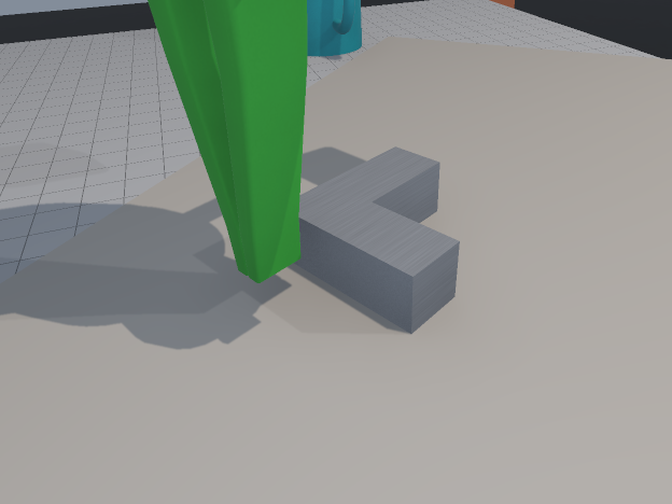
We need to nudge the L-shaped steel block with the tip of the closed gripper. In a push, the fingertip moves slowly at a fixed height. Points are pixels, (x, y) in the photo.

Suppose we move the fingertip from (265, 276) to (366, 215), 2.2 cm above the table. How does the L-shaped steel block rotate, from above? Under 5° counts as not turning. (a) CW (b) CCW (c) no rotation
c
